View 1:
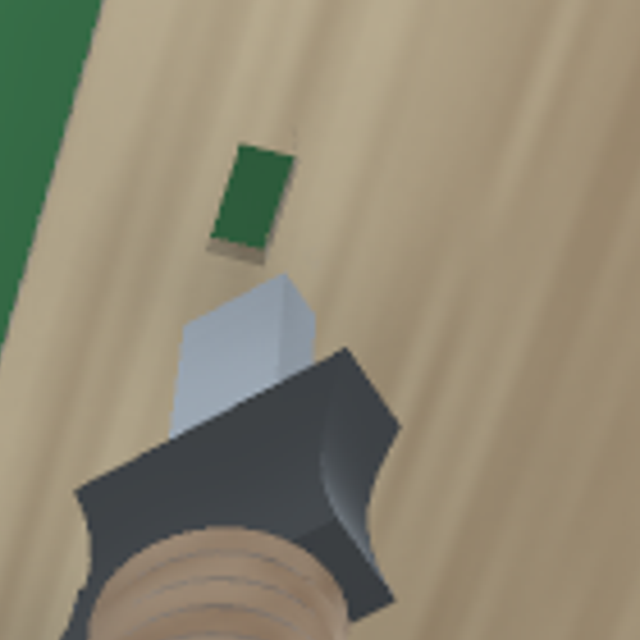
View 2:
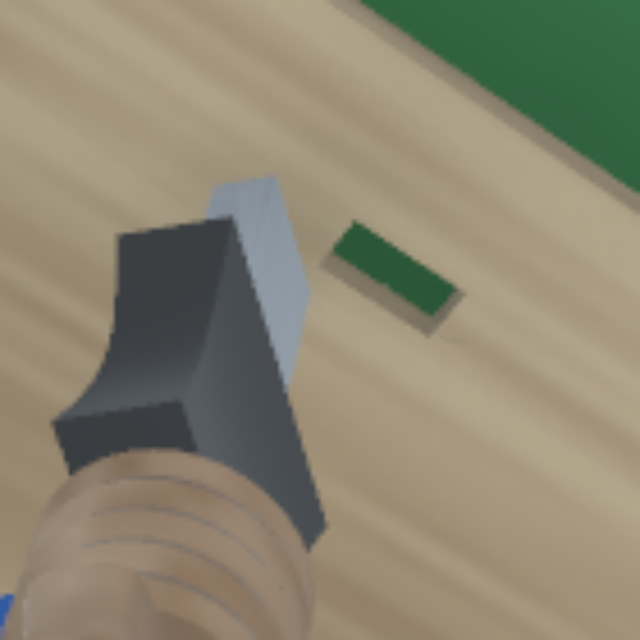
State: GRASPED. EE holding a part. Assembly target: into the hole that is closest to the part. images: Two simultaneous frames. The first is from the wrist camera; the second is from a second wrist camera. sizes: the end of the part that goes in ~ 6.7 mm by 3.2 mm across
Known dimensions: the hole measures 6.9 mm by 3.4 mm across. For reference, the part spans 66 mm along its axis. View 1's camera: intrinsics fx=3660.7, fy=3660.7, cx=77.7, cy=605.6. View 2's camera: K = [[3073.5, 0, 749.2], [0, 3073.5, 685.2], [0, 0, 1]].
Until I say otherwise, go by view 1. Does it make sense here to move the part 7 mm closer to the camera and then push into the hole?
Not yet. Swing the part's back end 3 degrees right, pivoting on its leading end. Roll it 42 degrees counterclockwise, as seen from its back end. Then make that move, and push it straight in.
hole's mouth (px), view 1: (252, 205)
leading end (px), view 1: (249, 318)
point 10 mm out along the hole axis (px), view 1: (254, 290)
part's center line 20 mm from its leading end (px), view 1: (231, 505)
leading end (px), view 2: (263, 236)
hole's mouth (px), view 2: (392, 279)
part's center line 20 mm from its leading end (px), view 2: (211, 437)
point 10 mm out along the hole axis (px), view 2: (372, 385)
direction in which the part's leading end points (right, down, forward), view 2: [-0.01, -0.58, 0.82]
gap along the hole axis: 0 mm
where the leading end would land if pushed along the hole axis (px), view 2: (264, 233)
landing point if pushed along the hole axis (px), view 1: (249, 315)

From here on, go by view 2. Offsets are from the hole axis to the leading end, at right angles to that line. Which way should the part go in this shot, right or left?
It should go right.

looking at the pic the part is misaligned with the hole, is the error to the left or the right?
to the left
